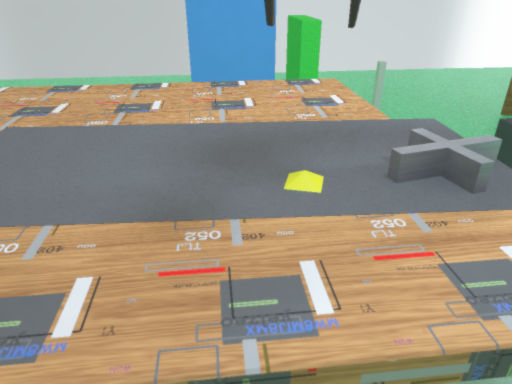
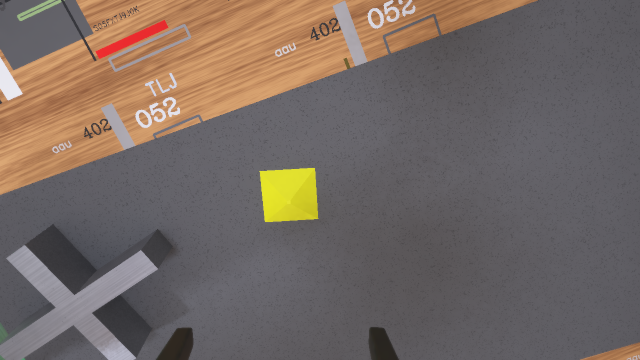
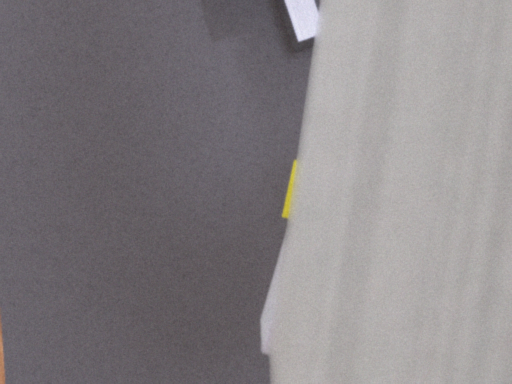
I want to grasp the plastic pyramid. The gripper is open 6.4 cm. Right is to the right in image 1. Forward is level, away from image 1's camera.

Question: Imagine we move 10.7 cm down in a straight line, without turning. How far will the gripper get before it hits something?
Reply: All the way
